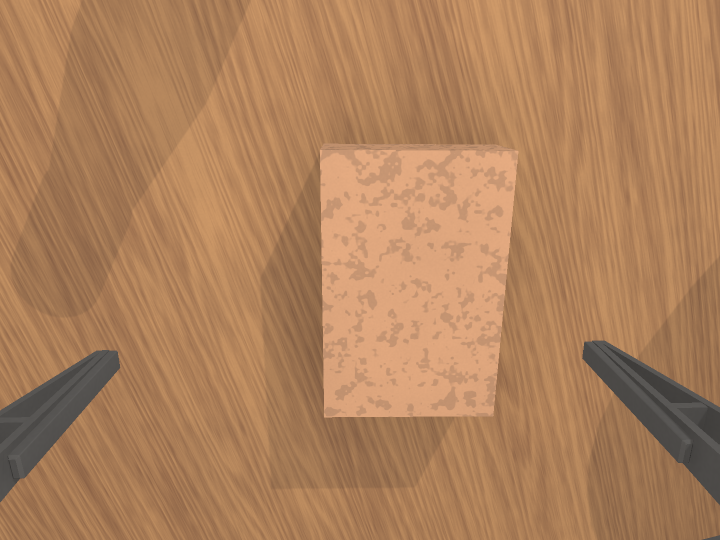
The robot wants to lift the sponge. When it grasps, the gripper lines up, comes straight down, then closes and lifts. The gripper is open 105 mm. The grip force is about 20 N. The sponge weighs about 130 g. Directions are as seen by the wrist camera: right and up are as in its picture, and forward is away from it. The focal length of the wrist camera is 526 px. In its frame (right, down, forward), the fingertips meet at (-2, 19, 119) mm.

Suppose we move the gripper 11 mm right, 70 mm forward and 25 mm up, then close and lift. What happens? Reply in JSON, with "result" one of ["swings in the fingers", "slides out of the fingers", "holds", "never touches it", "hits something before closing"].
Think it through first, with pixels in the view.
Open fingertips: (240, 256) and (531, 252)
Their height above the table: 12 mm
Way in: clear.
The fingers overlap it by 15 mm from their tips.
Width at the pads: 61 mm
Once gripped, the pads press on it head-on.
Weight: about 130 g
Center of mass: (409, 281), 11 mm horizontally from the middle of where it's gripped
The pads can hold that.
Answer: {"result": "holds"}

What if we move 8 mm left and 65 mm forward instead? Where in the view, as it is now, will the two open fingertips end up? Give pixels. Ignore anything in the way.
(182, 327) and (483, 321)
